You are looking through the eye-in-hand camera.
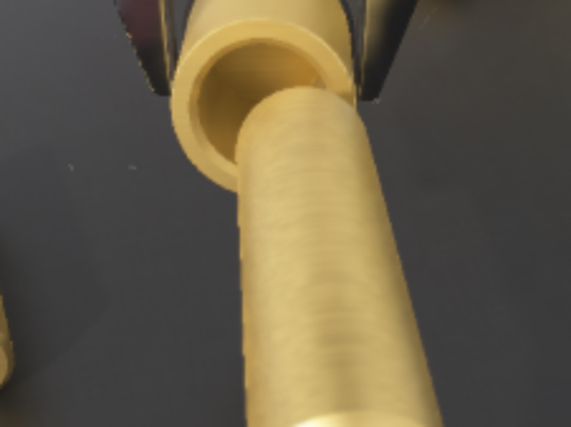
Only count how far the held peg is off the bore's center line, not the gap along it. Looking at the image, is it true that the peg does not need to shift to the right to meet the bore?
Yes
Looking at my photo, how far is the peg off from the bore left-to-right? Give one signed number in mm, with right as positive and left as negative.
+9 mm
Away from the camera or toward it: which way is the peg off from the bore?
away
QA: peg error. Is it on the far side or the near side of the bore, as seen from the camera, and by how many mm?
Far side, 2 mm
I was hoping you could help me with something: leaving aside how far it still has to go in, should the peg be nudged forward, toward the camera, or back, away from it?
forward
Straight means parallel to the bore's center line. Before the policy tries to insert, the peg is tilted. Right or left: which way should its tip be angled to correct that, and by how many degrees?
Right, 4 degrees
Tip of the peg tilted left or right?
Left
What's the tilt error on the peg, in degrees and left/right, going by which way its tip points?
4° left
